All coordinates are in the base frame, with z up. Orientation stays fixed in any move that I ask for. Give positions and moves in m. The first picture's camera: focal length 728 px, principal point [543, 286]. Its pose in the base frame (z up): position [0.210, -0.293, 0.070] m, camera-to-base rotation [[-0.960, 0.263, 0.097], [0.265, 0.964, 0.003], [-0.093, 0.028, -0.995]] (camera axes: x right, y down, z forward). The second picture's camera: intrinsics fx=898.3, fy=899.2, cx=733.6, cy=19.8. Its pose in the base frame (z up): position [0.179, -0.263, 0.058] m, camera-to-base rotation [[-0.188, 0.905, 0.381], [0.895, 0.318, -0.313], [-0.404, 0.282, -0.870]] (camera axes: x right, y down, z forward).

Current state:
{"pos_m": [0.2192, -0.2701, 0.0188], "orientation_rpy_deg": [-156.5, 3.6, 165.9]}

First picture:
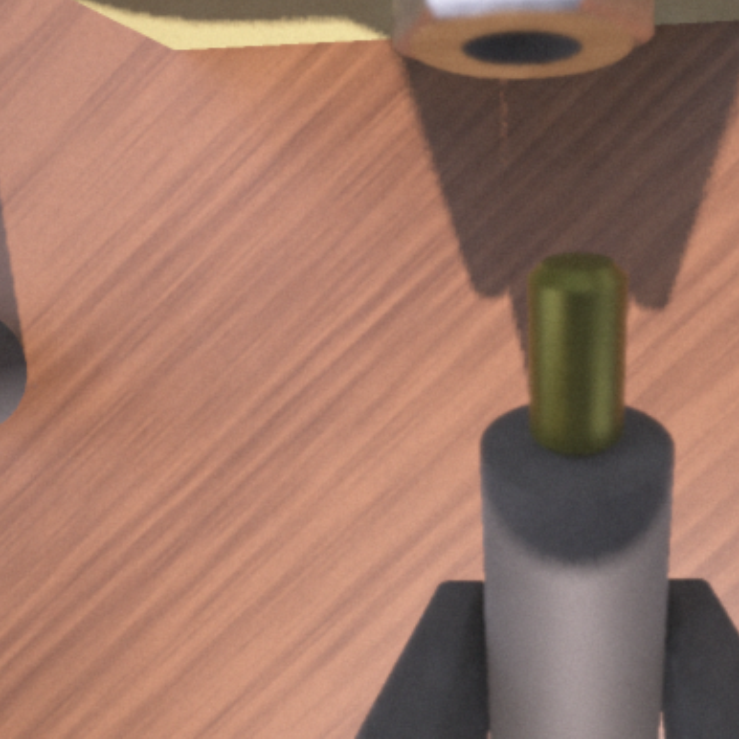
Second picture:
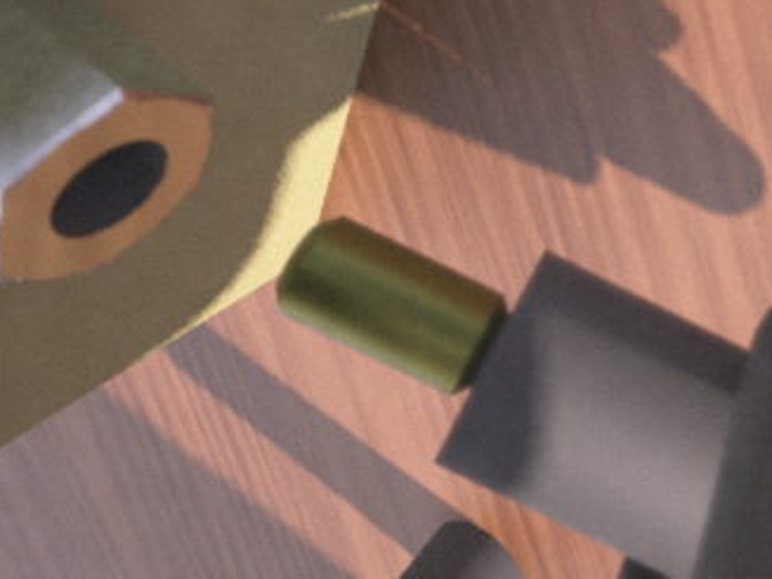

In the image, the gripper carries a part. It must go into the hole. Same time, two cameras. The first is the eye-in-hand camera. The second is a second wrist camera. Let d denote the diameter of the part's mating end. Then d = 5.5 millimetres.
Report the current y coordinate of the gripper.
-0.2701
